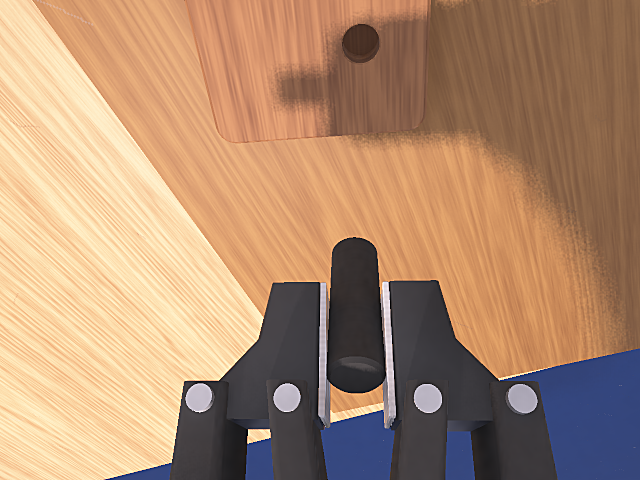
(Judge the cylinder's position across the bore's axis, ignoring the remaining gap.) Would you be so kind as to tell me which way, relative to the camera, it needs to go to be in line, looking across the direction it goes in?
Toward the camera

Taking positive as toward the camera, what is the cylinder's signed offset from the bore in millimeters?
-29.1 mm

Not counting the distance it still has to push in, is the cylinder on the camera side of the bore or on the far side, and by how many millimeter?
On the far side, 29.1 mm.

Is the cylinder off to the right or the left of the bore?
It's off to the left.
